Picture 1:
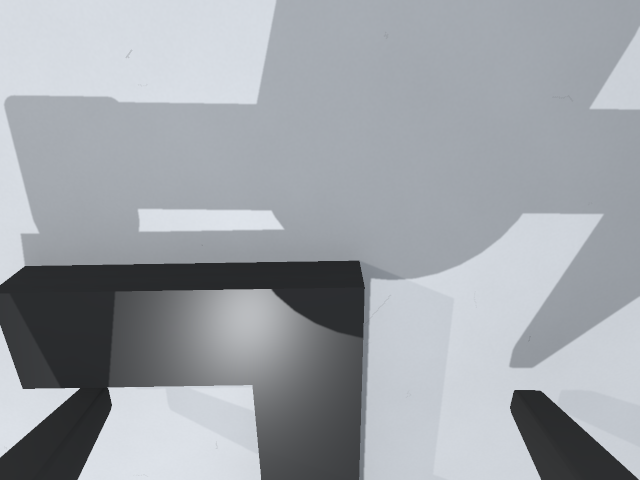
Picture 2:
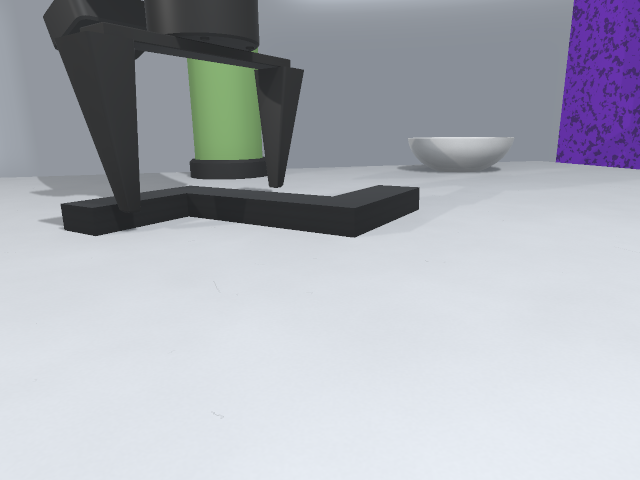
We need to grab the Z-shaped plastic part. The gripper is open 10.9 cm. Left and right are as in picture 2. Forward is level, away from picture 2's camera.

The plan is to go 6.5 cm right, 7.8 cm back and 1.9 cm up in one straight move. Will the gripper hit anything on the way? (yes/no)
no
